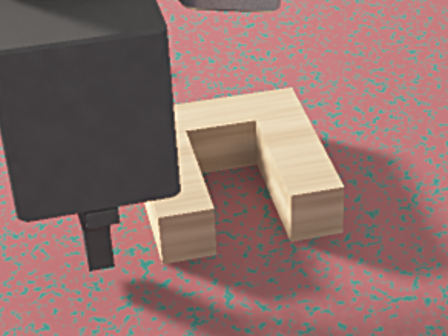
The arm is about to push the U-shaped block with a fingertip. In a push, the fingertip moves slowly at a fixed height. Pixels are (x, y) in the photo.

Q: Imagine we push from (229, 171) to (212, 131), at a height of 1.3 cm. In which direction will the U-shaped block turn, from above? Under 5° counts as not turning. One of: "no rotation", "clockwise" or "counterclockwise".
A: no rotation

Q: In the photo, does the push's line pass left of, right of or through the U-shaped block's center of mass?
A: Through it

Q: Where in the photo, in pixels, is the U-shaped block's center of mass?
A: (228, 164)

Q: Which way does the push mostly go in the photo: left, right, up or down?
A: up
